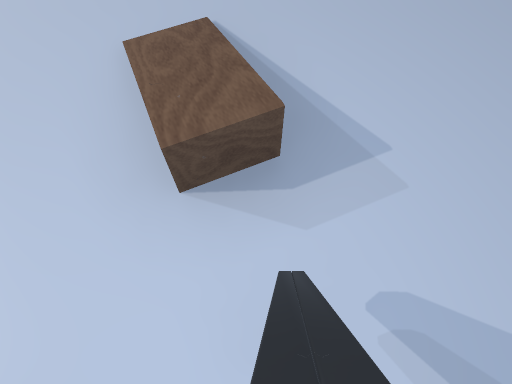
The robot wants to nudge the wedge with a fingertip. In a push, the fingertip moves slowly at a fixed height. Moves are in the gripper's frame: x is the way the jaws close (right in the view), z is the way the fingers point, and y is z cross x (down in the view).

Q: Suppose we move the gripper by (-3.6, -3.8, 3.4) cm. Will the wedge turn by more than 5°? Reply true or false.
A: true

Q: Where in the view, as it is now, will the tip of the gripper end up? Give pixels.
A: (185, 140)

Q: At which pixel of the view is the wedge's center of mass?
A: (201, 99)

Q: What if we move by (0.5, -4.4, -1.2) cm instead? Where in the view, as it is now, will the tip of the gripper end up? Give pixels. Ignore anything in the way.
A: (319, 140)

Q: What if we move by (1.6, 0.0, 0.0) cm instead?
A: (344, 280)
